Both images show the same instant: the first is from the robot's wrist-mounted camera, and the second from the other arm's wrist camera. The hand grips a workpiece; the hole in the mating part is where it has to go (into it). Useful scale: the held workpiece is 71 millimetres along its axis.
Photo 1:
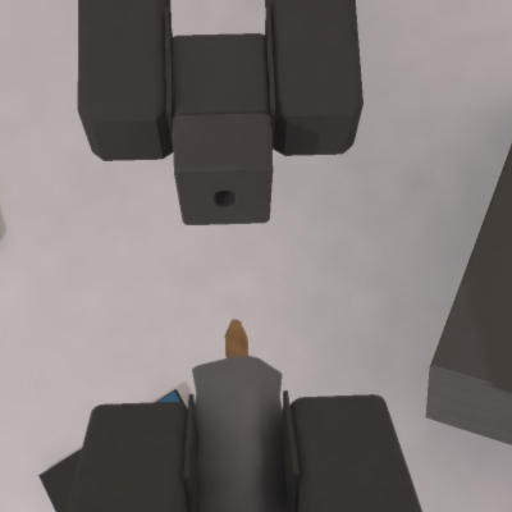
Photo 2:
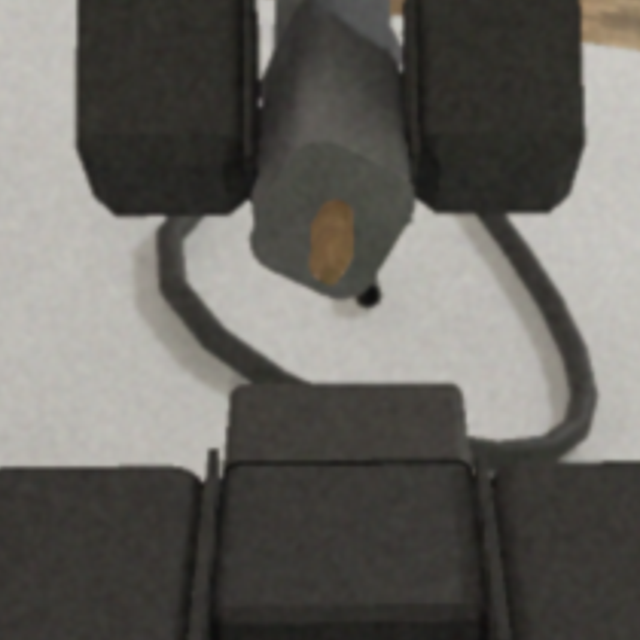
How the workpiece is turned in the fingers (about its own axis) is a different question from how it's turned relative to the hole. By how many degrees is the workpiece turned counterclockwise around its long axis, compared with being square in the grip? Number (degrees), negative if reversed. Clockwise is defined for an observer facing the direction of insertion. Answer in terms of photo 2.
29
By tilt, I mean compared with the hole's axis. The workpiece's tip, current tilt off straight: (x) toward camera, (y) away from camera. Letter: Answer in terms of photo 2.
y
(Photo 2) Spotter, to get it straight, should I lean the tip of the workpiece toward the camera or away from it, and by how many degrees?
Toward the camera, 3°
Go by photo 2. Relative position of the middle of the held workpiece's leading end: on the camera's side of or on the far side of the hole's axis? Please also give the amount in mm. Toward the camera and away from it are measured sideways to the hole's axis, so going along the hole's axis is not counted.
Camera's side, 4.0 mm
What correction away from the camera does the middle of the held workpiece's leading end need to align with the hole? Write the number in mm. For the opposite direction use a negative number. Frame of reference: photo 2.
4.0
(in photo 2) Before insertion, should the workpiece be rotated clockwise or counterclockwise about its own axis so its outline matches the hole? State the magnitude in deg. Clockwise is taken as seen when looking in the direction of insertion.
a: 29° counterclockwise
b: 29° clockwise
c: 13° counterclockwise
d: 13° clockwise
b
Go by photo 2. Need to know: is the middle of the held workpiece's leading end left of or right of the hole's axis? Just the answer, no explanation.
Left
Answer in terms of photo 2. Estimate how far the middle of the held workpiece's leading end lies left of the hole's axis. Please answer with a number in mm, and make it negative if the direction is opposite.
1.0
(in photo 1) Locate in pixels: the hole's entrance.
x=225, y=199
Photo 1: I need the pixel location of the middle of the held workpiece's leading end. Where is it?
x=235, y=321
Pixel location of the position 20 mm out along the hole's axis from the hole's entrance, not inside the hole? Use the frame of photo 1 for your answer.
x=229, y=315
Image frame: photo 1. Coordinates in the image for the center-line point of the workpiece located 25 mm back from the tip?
x=242, y=482
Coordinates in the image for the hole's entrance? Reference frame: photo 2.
x=347, y=486
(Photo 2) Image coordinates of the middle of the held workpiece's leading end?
x=332, y=275
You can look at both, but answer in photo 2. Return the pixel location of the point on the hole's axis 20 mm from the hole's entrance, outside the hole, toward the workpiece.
x=345, y=339
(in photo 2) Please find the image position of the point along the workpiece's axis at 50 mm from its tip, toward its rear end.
x=330, y=18
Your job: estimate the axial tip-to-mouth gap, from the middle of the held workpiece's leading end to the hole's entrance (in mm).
22.6 mm
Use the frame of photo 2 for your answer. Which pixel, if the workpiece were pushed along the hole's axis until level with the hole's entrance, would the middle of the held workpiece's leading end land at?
x=331, y=436
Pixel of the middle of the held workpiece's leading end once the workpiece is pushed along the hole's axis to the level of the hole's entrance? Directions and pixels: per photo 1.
x=230, y=185
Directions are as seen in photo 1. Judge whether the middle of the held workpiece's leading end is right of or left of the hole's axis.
Right
